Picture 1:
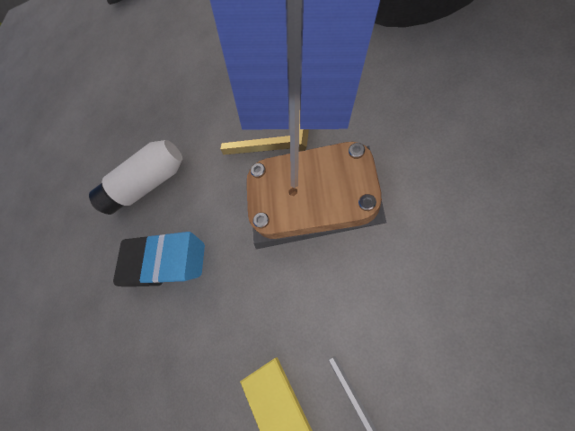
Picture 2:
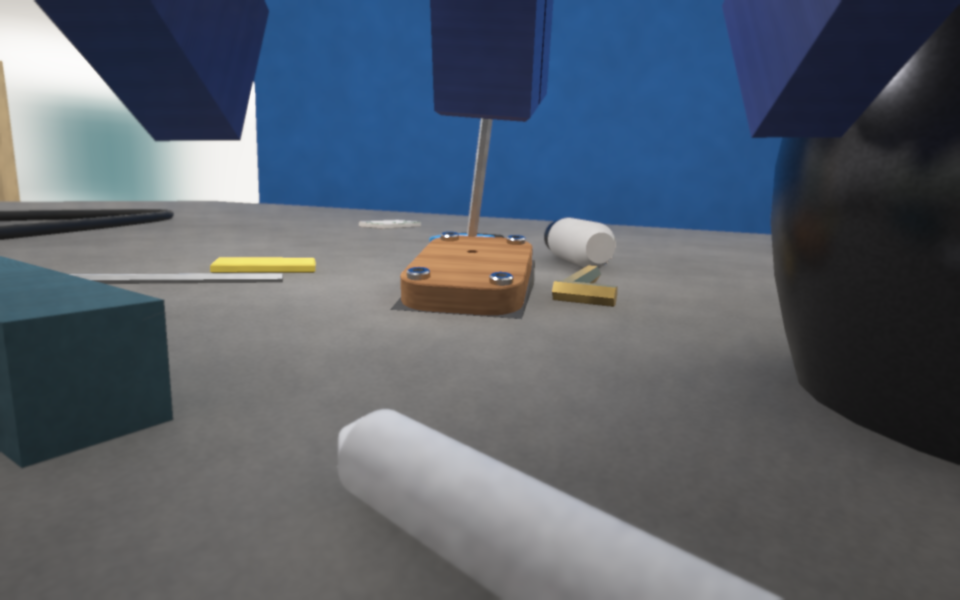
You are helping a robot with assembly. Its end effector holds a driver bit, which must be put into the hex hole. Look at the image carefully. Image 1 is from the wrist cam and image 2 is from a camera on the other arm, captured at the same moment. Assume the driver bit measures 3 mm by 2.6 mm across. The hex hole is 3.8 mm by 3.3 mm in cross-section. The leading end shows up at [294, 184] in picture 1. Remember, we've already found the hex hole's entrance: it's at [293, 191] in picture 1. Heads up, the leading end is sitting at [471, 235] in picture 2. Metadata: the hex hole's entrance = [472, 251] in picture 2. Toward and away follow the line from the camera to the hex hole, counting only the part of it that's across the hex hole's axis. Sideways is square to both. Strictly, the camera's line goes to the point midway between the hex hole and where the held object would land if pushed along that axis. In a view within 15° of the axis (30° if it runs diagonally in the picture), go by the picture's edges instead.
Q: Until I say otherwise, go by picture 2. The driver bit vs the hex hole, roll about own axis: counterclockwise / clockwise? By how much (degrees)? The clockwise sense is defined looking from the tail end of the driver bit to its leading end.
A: Can't tell exactly from this view: somewhere between 23° clockwise and 7° counterclockwise. A closer look or another angle would help.
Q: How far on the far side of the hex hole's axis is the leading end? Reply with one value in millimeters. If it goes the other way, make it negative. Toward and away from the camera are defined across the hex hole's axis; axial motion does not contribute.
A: -1.7
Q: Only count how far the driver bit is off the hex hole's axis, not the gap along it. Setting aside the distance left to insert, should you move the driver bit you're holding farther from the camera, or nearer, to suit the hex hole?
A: Farther
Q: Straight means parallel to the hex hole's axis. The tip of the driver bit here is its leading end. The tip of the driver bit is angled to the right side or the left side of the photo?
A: It is angled to the left side.
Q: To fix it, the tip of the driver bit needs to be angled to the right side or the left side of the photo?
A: It needs to be angled to the right side.
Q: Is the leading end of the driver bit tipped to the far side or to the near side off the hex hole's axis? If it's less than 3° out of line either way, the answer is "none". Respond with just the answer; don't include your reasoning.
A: far side
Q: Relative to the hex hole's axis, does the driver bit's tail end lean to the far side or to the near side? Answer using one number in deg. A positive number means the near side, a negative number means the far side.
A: 14
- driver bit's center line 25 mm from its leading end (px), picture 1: [294, 133]
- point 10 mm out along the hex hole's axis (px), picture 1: [287, 180]
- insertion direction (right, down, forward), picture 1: [0.23, 0.34, 0.91]
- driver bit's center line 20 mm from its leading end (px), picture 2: [480, 169]
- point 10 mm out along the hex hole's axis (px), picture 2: [472, 218]
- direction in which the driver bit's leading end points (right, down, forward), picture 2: [-0.12, 0.82, 0.56]
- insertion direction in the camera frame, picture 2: [-0.01, 0.93, 0.36]
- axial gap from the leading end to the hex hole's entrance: 5.4 mm
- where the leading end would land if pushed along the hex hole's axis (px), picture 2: [471, 253]
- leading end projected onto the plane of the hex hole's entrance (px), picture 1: [297, 190]
